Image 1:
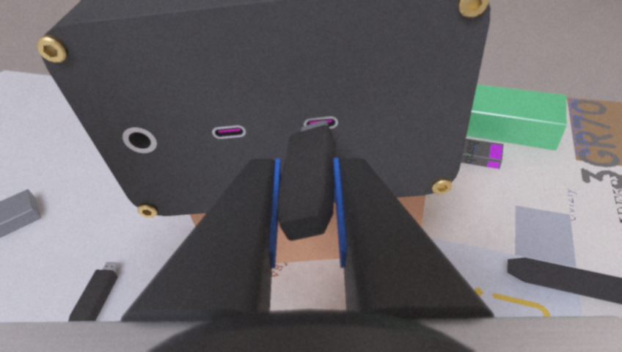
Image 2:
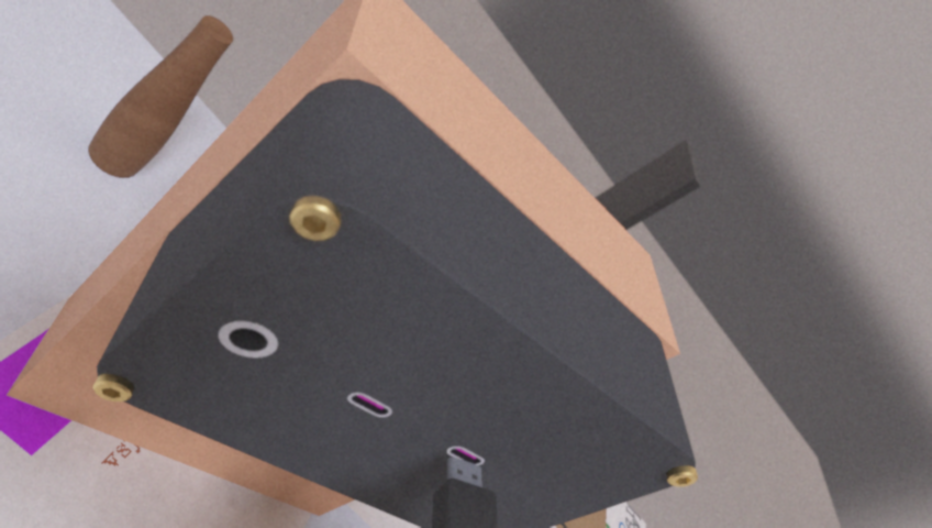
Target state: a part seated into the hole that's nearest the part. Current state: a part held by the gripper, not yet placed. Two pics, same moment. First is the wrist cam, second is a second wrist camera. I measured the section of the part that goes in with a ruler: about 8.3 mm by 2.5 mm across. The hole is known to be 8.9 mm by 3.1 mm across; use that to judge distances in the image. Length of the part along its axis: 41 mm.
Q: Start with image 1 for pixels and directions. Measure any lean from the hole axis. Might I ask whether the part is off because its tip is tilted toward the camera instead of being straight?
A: No

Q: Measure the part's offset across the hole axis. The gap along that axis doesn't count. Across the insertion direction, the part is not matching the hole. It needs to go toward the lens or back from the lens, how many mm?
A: Back from the lens, 1.1 mm.

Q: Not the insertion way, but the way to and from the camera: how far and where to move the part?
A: 1.1 mm farther from the camera

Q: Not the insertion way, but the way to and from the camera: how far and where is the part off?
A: 1.1 mm too close to the camera

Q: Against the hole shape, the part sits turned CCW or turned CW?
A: CCW

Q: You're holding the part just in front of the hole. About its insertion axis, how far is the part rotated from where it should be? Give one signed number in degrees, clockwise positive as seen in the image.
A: -15.5°

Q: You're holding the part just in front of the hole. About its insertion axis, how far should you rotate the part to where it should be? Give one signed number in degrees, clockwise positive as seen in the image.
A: +15.5°

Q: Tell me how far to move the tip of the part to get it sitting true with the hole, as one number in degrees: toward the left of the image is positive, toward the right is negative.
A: 4.5°

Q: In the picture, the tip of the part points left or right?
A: right

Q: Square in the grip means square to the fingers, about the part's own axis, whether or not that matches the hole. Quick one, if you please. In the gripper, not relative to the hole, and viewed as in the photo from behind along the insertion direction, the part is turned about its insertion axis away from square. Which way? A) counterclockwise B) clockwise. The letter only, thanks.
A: A

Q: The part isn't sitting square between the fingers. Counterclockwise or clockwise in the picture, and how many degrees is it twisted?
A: Counterclockwise, 21.4°

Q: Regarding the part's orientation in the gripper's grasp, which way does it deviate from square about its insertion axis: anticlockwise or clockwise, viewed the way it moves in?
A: Anticlockwise

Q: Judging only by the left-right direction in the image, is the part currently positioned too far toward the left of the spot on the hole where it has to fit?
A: Yes

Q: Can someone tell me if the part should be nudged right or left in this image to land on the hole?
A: It should be nudged right.
